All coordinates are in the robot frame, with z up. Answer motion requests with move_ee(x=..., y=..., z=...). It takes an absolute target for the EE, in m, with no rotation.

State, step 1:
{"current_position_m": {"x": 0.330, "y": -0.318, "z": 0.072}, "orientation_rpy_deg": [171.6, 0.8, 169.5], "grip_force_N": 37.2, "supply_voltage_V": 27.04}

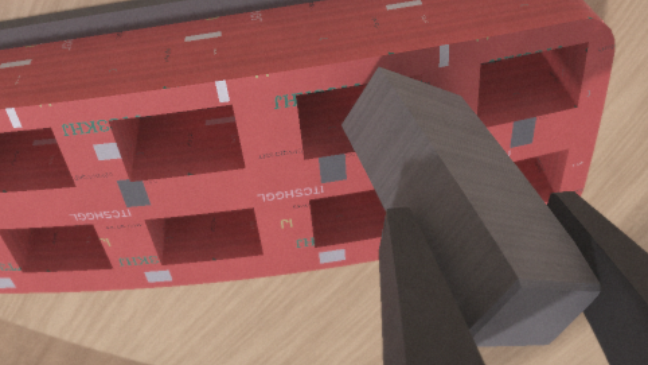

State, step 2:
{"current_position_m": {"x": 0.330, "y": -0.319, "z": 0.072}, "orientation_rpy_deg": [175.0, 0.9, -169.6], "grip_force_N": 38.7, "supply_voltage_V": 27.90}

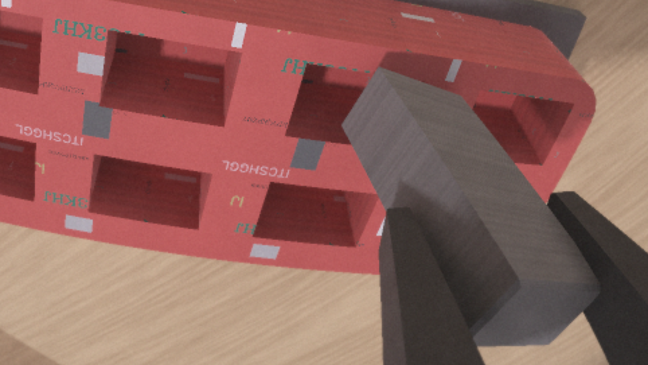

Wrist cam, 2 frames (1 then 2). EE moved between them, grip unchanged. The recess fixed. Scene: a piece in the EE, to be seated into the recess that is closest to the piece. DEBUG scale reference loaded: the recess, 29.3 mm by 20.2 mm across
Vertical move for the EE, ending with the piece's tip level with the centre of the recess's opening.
move_ee(x=0.330, y=-0.319, z=0.068)
